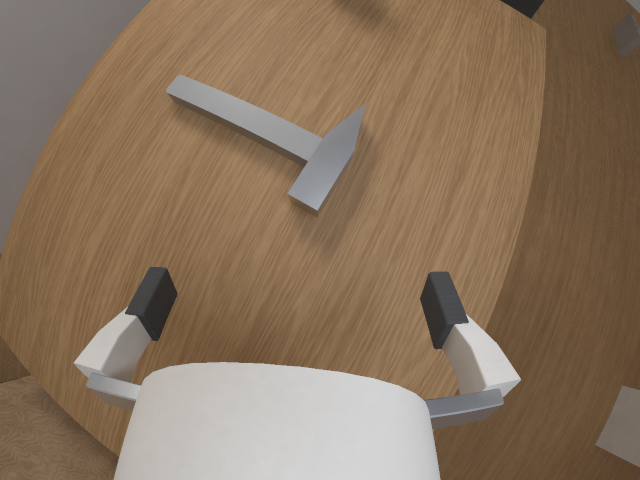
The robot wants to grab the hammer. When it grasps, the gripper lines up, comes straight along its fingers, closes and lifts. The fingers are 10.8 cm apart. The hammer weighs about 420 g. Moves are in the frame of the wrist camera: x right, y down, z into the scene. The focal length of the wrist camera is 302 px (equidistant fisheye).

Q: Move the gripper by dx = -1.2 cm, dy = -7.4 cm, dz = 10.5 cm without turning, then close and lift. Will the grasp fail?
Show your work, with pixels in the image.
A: Open fingertips: (223, 168) and (361, 168)
Their height above the table: 1.8 cm
Way in: clear.
The fingers overlap it by 1.7 cm from their tips.
Width at the pads: 4.1 cm
Once gripped, the pads press on it head-on.
Weight: about 420 g
Center of mass: (319, 158)
The pads can hold that.
Answer: No

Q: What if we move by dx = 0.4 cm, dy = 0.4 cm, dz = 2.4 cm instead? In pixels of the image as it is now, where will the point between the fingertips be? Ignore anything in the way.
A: (307, 287)

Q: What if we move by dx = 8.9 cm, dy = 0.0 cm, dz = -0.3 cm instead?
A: (496, 282)

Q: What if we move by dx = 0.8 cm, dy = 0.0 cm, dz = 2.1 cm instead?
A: (315, 279)

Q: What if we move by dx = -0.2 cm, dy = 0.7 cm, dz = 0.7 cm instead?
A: (290, 298)

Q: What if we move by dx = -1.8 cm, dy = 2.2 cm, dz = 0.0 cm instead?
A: (252, 336)

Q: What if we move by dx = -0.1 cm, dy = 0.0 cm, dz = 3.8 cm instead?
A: (298, 275)

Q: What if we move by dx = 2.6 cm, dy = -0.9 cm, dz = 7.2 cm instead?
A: (344, 254)

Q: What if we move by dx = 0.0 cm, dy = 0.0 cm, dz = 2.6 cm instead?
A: (298, 278)
